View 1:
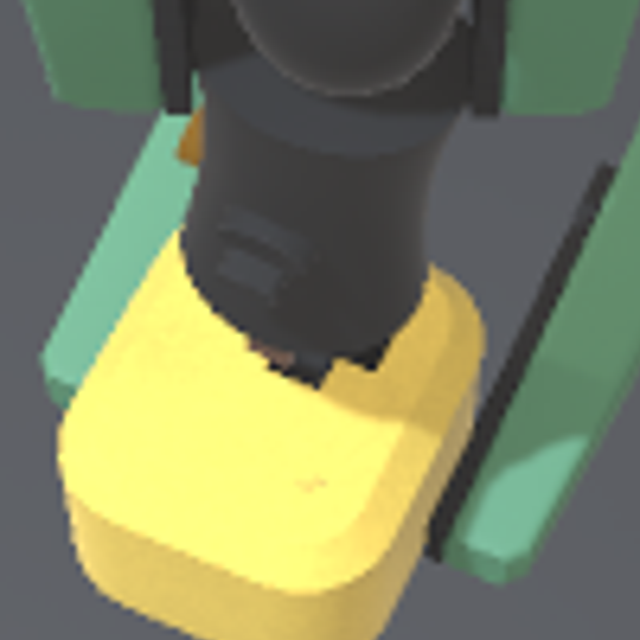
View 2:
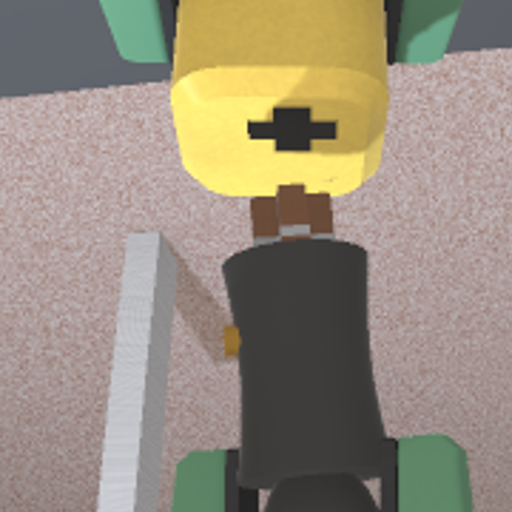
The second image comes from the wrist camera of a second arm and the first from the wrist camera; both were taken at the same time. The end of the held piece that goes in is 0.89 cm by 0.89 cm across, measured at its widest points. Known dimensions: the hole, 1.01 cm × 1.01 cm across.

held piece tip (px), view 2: [289, 200]
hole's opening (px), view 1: [321, 323]

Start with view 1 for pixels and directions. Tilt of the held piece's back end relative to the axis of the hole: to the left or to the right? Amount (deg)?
4° right
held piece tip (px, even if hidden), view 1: [296, 309]

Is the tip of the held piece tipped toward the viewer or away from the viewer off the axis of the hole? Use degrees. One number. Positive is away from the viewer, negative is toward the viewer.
5
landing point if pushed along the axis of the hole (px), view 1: [296, 363]
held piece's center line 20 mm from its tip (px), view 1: [318, 151]
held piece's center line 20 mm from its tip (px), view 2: [306, 372]
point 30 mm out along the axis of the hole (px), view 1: [326, 54]
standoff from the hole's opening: 0.70 cm

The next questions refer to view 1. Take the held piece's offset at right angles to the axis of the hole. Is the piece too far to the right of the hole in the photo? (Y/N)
N

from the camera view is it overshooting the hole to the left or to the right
to the left

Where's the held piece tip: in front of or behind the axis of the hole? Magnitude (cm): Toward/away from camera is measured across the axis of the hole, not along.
0.32 cm in front

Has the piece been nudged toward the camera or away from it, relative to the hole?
Toward it

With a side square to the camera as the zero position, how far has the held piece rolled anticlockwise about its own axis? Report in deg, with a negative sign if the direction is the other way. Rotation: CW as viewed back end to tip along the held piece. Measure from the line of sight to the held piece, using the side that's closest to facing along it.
-19
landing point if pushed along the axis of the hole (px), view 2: [290, 146]
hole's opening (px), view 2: [292, 130]
